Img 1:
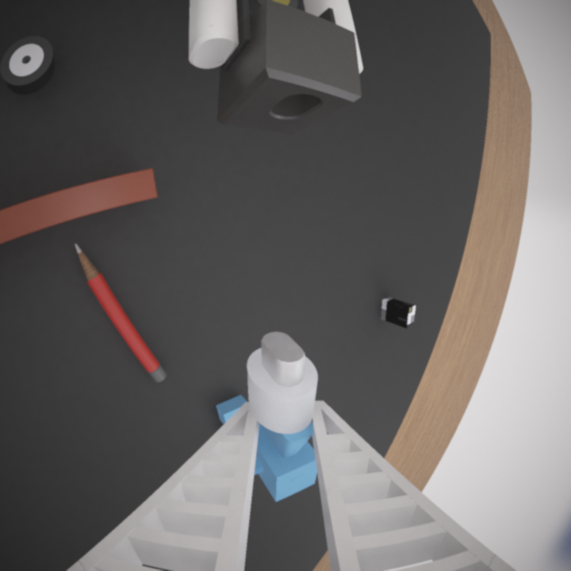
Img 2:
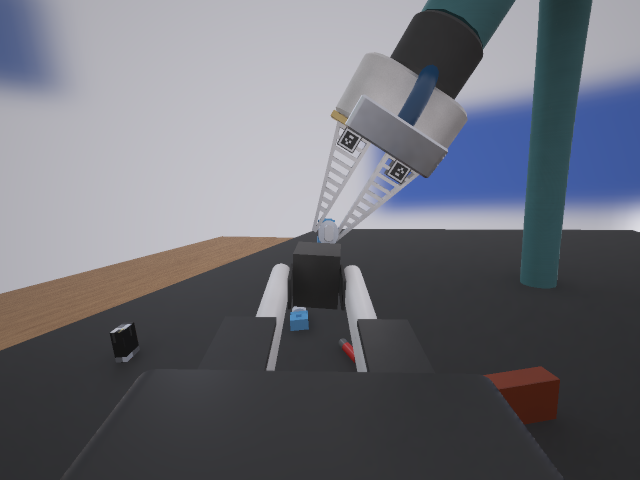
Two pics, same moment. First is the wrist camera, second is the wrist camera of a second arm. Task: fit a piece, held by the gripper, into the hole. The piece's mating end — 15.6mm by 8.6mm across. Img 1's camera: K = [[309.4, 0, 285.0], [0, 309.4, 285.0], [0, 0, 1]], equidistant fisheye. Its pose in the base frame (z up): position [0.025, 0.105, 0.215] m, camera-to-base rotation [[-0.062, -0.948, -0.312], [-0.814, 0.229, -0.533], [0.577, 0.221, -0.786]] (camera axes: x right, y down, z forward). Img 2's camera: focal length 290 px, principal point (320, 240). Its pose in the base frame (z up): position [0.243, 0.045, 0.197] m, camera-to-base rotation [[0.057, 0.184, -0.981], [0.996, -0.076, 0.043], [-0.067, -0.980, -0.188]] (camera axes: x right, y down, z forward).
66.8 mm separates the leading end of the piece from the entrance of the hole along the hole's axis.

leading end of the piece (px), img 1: (282, 346)
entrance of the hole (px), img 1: (295, 107)
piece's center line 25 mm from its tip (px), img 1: (280, 407)
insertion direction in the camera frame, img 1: [-0.01, -0.99, -0.13]
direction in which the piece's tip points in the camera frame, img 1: [0.03, -0.91, -0.42]
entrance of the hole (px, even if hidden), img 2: (316, 260)
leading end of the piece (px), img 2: (329, 233)
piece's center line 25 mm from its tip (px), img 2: (327, 233)
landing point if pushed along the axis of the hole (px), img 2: (324, 261)
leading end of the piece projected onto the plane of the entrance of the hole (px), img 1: (279, 104)
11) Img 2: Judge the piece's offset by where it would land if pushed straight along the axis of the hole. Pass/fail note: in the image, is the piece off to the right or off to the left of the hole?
Off to the right
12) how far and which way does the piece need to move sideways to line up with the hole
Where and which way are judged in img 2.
5 mm left
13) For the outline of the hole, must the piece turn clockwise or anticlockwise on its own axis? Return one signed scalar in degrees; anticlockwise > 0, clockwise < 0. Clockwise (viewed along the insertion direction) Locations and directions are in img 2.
0
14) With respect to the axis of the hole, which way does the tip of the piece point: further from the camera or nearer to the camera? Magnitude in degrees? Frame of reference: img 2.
17 degrees nearer
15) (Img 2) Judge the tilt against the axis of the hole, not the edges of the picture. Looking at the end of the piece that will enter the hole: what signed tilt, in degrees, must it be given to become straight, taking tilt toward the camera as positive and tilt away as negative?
-17°
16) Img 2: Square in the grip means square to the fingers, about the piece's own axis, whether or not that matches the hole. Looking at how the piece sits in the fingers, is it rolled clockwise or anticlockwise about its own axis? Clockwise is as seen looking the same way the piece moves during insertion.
clockwise
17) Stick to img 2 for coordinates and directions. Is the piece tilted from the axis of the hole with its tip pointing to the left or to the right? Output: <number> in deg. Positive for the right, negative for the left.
+3
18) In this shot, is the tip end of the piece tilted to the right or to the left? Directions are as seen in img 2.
It's tilted to the right.
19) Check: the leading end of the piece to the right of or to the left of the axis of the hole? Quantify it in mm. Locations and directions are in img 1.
4 mm left
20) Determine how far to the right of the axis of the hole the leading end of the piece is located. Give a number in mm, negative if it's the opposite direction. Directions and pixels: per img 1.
-4
